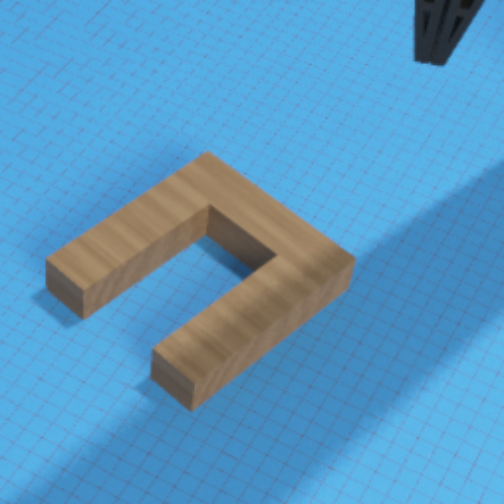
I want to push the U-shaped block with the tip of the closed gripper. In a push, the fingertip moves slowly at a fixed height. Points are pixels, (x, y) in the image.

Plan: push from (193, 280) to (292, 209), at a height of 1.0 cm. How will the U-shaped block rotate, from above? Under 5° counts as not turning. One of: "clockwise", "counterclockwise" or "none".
none

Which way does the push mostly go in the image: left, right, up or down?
right
